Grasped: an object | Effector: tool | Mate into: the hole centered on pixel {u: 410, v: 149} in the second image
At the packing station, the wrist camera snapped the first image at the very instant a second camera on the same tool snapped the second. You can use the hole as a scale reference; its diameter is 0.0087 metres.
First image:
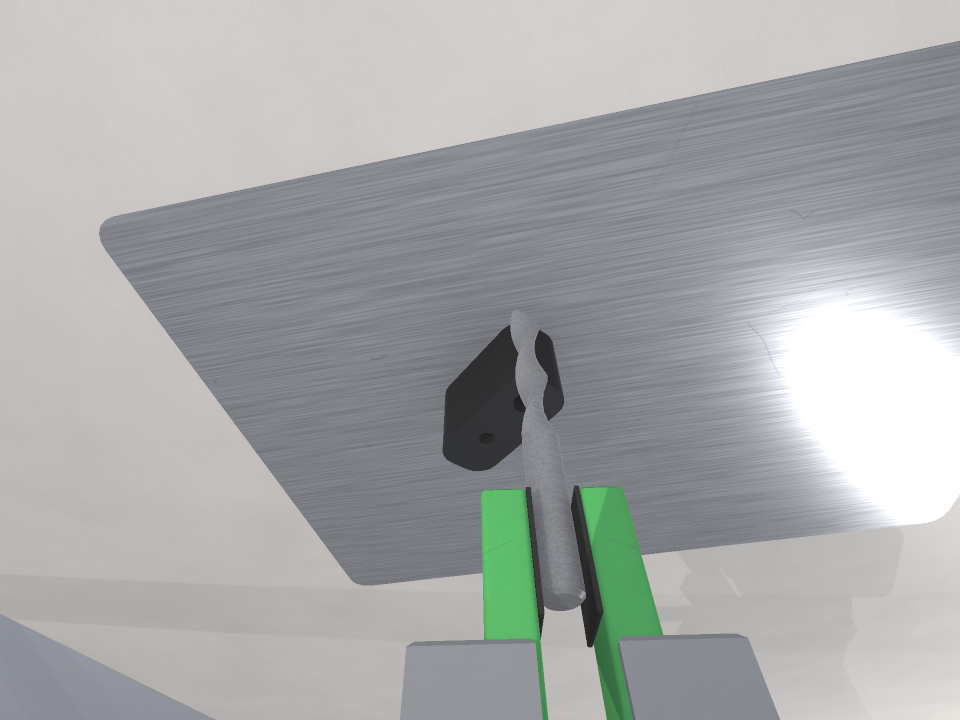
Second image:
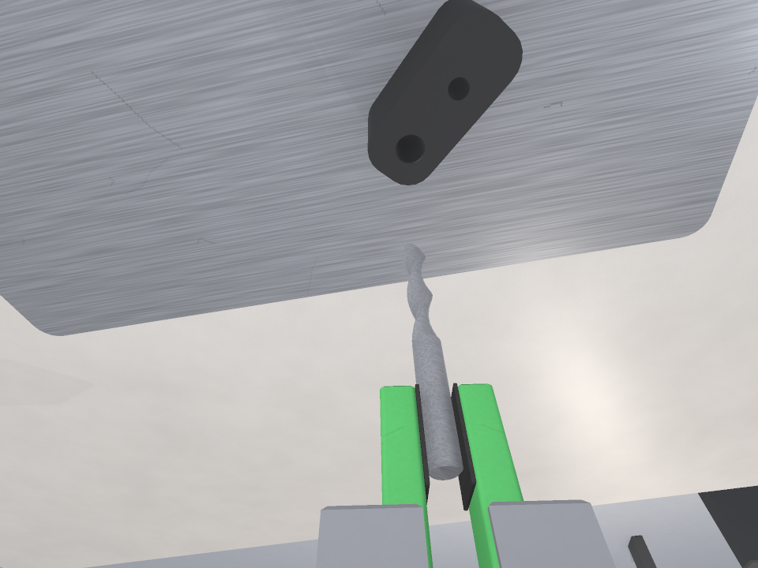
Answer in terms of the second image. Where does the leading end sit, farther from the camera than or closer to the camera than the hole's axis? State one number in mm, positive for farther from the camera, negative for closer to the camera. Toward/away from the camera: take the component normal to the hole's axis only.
36.2
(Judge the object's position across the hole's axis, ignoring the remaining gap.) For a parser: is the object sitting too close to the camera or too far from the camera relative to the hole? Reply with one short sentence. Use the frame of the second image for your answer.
It is too far from the camera.
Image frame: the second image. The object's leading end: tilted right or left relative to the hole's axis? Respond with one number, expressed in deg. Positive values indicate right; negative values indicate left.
0
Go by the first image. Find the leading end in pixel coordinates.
[523, 318]
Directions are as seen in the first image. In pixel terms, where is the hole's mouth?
[525, 403]
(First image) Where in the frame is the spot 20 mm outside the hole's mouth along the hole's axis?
[530, 450]
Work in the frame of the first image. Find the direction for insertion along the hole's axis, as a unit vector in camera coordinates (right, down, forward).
[-0.02, -0.64, 0.76]
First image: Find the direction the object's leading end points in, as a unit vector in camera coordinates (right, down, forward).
[-0.02, -0.64, 0.76]
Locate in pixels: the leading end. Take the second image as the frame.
[413, 249]
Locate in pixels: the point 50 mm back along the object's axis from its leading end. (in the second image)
[428, 358]
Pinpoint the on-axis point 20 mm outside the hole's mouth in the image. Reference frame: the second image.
[415, 178]
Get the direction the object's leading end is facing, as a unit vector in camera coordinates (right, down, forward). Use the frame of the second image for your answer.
[-0.02, -0.64, 0.76]
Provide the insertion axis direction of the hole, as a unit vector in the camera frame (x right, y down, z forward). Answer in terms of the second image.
[-0.02, -0.64, 0.76]
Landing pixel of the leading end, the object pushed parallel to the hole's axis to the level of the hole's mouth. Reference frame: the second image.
[412, 246]
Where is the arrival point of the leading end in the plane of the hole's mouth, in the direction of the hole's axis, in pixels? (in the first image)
[522, 315]
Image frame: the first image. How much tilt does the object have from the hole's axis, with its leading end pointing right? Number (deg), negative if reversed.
0
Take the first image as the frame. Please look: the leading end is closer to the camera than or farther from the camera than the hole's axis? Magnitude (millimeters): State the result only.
closer, 36.4 mm
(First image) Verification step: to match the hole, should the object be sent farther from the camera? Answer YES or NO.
YES
